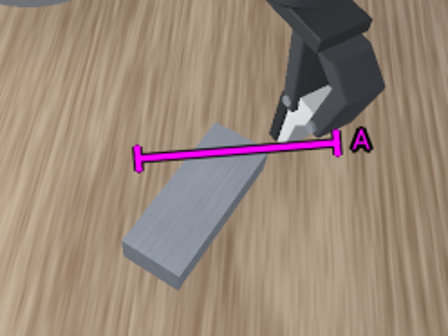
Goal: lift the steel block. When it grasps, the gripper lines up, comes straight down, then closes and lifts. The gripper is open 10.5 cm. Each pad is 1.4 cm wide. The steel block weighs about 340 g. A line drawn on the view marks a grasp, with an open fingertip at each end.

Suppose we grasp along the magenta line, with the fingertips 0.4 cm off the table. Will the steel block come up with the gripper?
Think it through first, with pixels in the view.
Open fingertips: [138, 158] and [336, 142]
Way in: clear.
The fingers overlap it by 1.3 cm from their tips.
They meet a corner or a slope.
That's too steep for friction to hold.
Answer: No.
